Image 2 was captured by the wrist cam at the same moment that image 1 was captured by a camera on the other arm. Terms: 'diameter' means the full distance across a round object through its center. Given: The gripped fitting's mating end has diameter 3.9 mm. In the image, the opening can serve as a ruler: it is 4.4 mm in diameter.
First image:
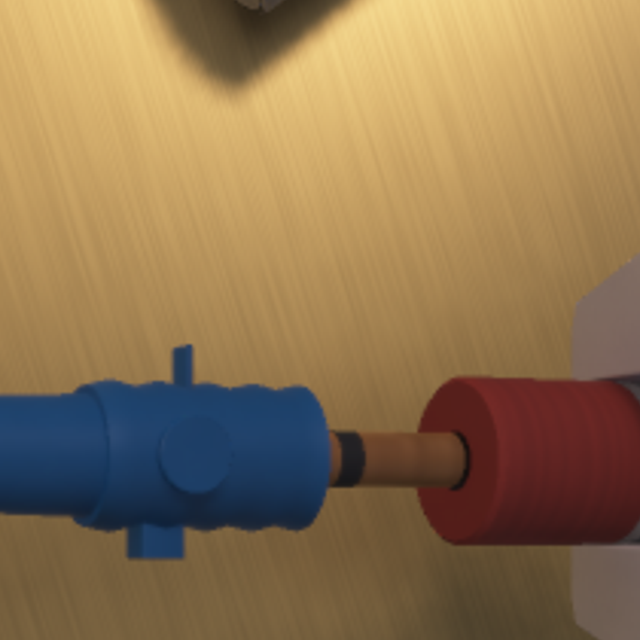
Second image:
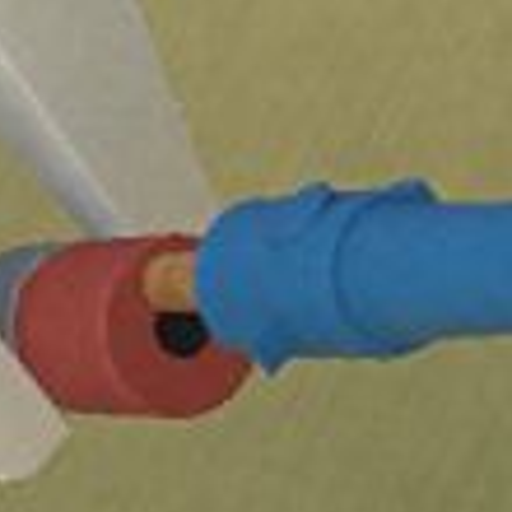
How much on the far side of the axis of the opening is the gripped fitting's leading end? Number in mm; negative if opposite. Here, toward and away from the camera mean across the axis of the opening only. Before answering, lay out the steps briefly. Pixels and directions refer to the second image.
The second image: tip at (168, 282), opening at (183, 326)
The first image: tip at (451, 460), opening at (454, 460)
Let g be the gap along the axis, d the offset away from the second image's camera, and s the offset downward in the second image
s ≈ -2.9 mm
In the second image it looks -0.9 mm out along the axis: 0.48 g + 0.88 d + 0.01 s = -0.9
In the first image it looks 0.3 mm out along the axis: 0.85 g + 0.34 d + 0.41 s = 0.3
Solving: g = 2.7 mm, d = -2.5 mm
Answer: -2.5

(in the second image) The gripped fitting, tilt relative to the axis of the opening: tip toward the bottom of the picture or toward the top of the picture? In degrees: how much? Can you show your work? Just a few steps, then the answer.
Tip at (168, 282)
30 mm back along its center line: (422, 272)
If it were straight, that would be at (422, 272)
The difference has a component of 0.0 px toward the top of the picture
At about 17.8 px/mm, that's 0.0 / 17.8 = 0.0 mm
Its back end leans asin(0.0 / 30) = 0° that way
Answer: 0 degrees

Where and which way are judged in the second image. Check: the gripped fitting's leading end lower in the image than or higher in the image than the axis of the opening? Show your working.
Tip at (168, 282), opening at (183, 326)
Gap along the axis ≈ 2.7 mm
Pushed straight in, it lands at (149, 283)
Its miss has a component of 43.4 px toward the top of the picture
Scale that way ≈ 14.97 px/mm
Offset = 43.4 / 14.97 = 2.9 mm
Answer: Higher

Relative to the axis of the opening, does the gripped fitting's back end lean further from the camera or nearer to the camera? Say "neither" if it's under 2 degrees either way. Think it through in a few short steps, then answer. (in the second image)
If it were straight, the gripped fitting would be seen about 28° from end-on
It's seen about 28° from end-on
Its back end leans 28 - 28 = 0°
Answer: neither
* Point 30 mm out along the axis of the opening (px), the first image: (68, 456)
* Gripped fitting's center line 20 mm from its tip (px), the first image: (192, 456)
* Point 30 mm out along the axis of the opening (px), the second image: (434, 322)
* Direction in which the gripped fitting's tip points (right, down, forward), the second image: [-0.42, 0.00, 0.91]
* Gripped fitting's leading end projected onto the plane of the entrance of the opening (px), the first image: (483, 460)
